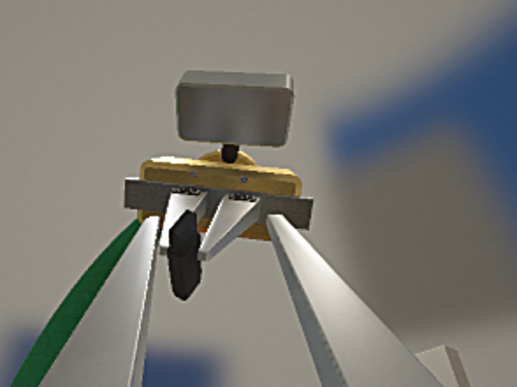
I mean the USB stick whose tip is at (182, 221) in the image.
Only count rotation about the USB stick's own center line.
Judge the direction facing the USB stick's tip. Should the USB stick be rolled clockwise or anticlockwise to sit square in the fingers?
Anticlockwise

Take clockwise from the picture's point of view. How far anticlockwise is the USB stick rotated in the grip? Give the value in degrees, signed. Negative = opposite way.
-23

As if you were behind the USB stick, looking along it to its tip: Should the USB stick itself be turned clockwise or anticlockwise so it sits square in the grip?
Clockwise

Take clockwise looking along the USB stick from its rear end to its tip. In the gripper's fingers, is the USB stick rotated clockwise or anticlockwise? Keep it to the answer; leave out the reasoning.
Anticlockwise
